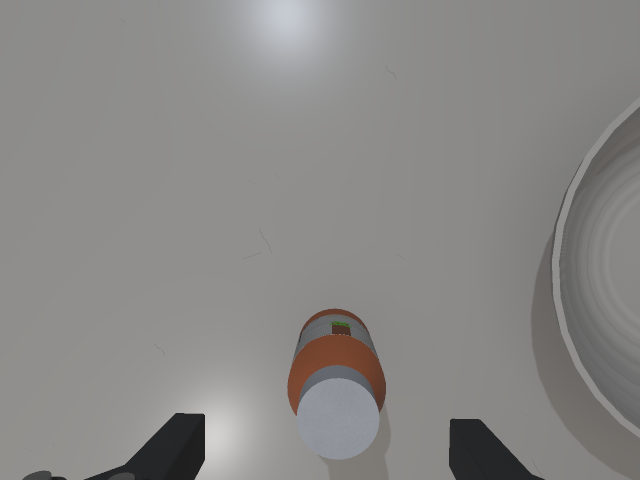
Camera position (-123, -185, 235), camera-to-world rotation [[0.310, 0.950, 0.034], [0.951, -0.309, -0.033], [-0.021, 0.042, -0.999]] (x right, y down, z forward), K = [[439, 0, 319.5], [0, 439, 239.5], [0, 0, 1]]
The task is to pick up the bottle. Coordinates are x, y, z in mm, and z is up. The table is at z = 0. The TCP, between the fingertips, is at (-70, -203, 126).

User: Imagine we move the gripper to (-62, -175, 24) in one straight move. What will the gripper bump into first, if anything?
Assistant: The bottle

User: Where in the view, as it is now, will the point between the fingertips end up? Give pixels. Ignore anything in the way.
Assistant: (386, 335)

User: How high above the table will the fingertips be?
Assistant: 24 mm

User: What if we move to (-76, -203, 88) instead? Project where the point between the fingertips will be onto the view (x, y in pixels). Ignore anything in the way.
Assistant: (322, 370)

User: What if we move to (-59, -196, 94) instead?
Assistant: (357, 418)

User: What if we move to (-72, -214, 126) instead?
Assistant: (282, 445)

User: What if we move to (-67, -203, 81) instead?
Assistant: (330, 386)

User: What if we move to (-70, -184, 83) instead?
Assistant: (378, 363)

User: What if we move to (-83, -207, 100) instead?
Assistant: (302, 365)
